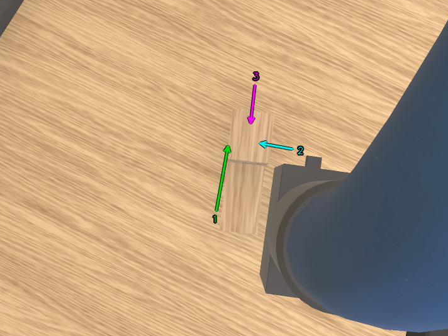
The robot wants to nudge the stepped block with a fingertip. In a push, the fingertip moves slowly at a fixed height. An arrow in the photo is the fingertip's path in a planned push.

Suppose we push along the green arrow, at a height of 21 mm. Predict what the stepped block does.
It slides, and turns clockwise by about 30° (seen from above).
